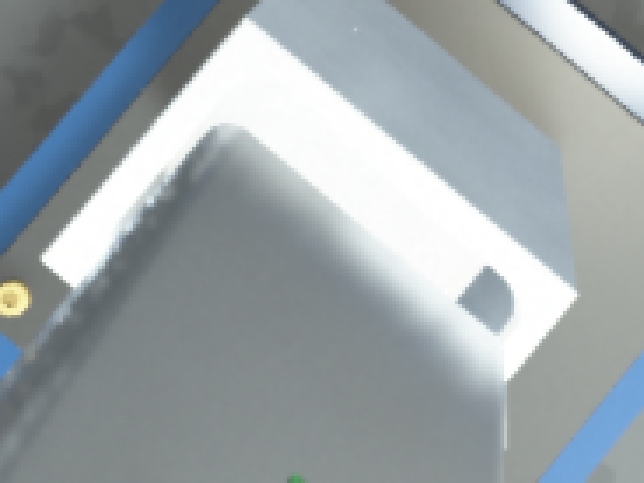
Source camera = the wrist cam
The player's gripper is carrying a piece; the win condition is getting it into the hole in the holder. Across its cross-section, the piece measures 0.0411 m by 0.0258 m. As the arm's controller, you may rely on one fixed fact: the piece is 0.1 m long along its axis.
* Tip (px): (291, 328)
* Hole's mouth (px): (311, 277)
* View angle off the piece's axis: 19°
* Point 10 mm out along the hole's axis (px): (301, 305)
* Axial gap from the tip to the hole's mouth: 15.4 mm
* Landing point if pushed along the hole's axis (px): (308, 282)

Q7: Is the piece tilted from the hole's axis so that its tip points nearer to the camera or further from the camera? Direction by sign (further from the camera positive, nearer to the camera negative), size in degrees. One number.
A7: 0
